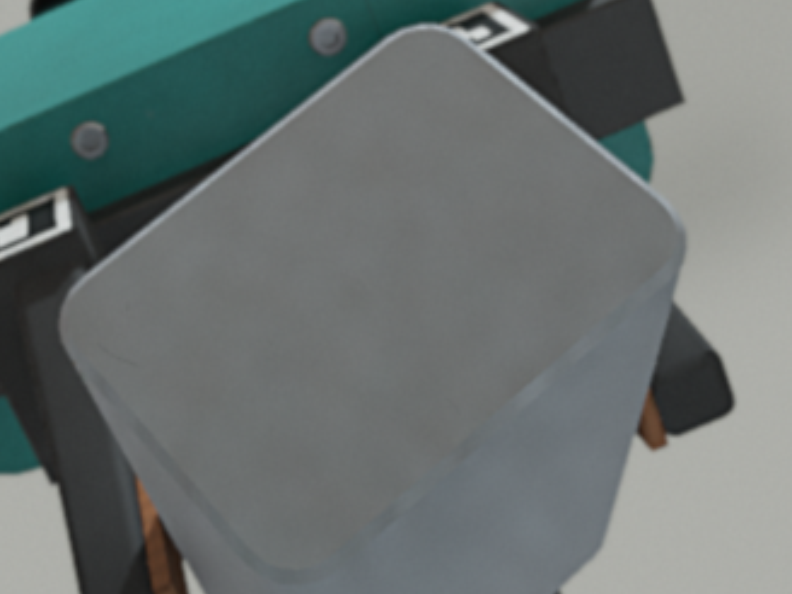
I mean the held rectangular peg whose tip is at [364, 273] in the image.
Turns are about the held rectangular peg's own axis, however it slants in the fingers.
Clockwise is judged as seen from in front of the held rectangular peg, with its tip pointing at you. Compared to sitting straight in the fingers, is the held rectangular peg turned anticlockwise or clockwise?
anticlockwise
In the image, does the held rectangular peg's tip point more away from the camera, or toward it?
toward
